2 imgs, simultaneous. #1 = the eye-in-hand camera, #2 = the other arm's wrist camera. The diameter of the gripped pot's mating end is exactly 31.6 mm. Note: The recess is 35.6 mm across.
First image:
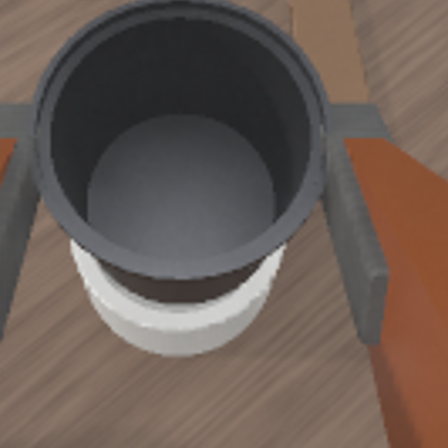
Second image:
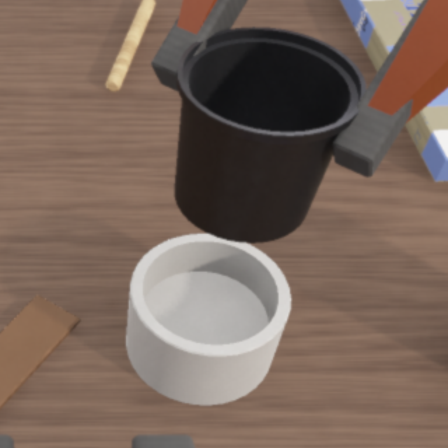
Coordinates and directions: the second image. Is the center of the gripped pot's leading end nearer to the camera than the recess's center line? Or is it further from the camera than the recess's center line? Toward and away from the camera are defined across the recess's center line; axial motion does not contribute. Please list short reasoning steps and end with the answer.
The second image: lower end at [240, 196], recess at [210, 290]
The first image: lower end at [180, 201], recess at [178, 217]
Let g be the gap along the axis, d the offset away from the second image's camera, and s the offset to the right in the second image
s ≈ 2.2 mm
In the second image it looks 23.1 mm out along the axis: 0.66 g + 0.75 d - 0.01 s = 23.1
In the first image it looks 2.4 mm out along the axis: 0.33 g - 0.87 d - 0.36 s = 2.4
Solving: g = 27.4 mm, d = 6.7 mm
So: Further
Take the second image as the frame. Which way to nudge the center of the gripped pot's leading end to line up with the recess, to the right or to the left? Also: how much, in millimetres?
2.2 mm left
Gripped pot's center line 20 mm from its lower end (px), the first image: [180, 155]
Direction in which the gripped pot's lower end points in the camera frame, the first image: [0.00, 0.51, 0.86]
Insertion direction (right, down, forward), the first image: [0.00, 0.54, 0.84]
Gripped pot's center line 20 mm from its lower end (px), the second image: [259, 123]
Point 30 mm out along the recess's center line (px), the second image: [228, 205]
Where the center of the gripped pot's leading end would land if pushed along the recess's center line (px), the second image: [222, 273]
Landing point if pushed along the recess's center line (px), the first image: [180, 253]
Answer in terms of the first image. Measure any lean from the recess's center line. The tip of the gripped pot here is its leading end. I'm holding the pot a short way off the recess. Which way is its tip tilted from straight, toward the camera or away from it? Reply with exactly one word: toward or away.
away
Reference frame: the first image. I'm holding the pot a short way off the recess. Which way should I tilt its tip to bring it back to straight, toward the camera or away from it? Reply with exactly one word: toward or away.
toward
